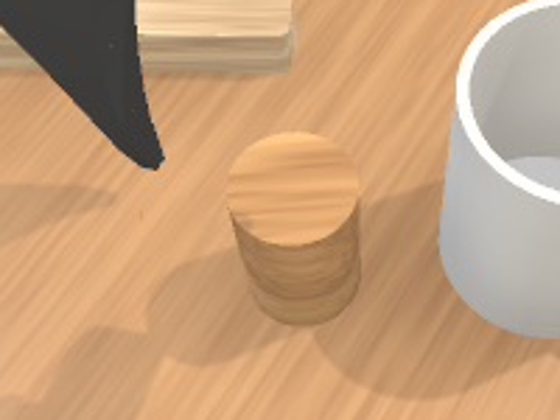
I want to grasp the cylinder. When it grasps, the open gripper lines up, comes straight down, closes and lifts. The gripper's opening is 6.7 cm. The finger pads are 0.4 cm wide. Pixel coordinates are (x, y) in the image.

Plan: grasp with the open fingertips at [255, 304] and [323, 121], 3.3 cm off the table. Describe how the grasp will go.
It's held firmly, and lifts cleanly.
